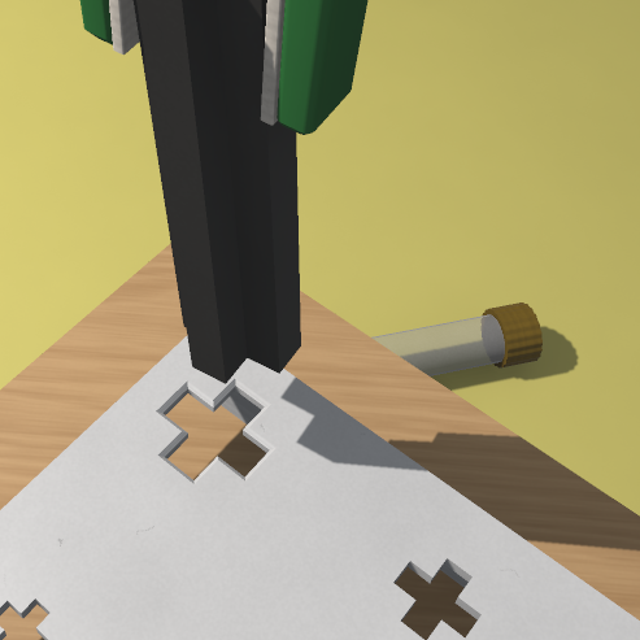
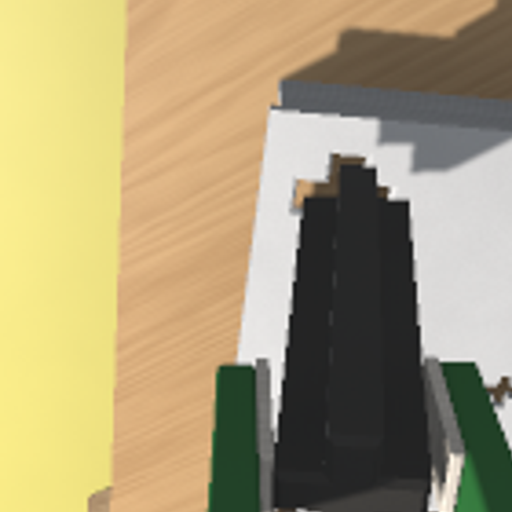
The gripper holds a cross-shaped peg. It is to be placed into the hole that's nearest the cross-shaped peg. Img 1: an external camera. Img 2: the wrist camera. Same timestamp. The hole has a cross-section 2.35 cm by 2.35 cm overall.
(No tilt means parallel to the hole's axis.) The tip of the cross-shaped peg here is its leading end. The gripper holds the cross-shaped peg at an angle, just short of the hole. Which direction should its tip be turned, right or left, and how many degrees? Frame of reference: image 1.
Left, 4.9 degrees
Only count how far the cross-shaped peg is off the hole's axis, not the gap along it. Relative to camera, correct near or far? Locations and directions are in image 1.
Near
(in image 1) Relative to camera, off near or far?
Far
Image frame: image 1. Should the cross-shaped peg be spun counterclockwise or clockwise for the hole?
Clockwise
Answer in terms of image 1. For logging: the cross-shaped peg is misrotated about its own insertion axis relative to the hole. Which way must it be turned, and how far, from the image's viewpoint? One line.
clockwise 6.2 degrees
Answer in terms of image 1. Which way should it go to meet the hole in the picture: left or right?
Left
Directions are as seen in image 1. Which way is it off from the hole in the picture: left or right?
Right
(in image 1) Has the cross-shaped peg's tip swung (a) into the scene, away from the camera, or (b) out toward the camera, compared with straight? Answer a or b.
b
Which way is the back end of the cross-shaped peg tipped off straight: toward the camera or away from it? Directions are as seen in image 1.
The back end is tipped away from the camera.
